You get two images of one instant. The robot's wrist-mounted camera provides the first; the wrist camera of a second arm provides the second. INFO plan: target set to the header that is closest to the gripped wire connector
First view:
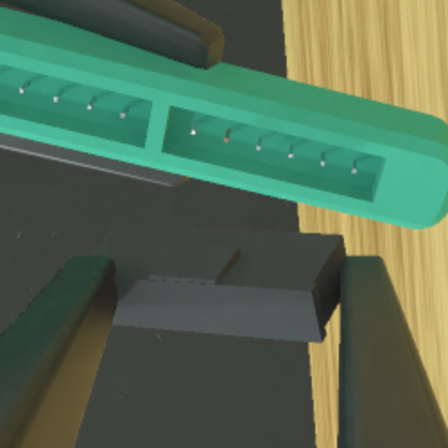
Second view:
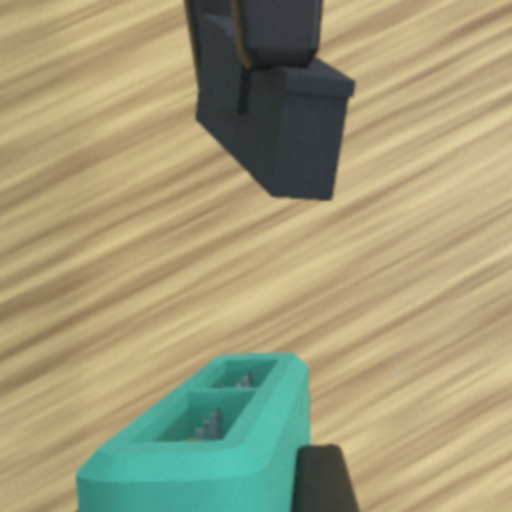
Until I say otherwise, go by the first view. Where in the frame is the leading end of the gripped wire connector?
(232, 250)
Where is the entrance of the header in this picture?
(274, 155)
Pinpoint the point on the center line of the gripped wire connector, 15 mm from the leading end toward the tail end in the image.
(190, 305)
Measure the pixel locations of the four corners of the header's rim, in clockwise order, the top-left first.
(169, 105), (386, 158), (373, 202), (161, 152)
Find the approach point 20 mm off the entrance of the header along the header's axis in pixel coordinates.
(266, 202)
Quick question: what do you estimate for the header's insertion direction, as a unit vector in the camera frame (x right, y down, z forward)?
[-0.01, -0.50, 0.87]
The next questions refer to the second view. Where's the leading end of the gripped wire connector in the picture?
(257, 158)
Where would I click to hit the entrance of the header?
(240, 372)
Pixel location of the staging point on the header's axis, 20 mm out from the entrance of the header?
(233, 237)
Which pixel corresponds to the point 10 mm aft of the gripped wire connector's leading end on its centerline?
(267, 85)
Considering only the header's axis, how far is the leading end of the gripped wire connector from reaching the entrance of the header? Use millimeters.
31 mm
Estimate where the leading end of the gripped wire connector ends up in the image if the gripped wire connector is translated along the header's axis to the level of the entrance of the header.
(267, 374)
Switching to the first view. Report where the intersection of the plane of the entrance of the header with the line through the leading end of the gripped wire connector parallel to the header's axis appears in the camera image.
(248, 171)
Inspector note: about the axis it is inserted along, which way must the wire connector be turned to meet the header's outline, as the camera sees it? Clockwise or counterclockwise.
clockwise
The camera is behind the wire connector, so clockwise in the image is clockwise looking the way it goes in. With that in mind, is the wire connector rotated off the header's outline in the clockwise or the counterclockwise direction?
It's rotated off in the counterclockwise direction.
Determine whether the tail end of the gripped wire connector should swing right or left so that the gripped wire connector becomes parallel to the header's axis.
right
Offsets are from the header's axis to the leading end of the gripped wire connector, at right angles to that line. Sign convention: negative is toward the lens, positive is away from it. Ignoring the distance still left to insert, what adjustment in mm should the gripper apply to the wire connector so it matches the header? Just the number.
-4
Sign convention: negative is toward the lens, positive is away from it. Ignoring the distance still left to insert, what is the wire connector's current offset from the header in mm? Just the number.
4
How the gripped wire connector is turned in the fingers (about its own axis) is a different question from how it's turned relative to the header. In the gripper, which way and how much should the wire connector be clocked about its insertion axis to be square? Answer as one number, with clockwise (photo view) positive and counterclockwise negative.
9°
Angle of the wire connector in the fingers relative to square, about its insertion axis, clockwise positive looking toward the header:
-9°
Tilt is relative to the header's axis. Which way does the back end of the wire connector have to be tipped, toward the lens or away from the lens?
Toward the lens
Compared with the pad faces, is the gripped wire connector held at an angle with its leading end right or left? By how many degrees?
right, 19 degrees
